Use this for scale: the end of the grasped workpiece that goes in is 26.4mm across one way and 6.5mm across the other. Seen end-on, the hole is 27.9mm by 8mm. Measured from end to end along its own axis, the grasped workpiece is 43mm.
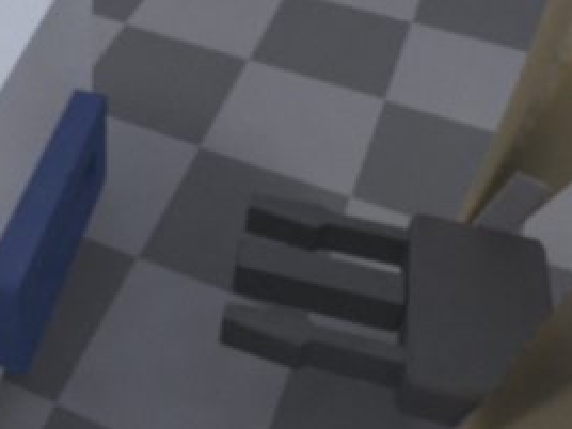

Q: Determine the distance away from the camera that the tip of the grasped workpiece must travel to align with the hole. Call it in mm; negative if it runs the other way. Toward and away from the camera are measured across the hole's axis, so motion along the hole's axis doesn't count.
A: 0.4
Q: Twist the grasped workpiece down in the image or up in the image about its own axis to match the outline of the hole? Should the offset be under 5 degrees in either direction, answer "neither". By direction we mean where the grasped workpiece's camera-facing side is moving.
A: neither
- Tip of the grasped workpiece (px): (235, 264)
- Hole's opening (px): (68, 225)
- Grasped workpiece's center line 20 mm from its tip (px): (374, 297)
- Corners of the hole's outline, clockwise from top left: (95, 145), (95, 179), (38, 315), (36, 281)
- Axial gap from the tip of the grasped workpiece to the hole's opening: 25.9 mm
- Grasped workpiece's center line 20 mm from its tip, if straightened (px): (374, 297)
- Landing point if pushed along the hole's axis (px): (68, 224)
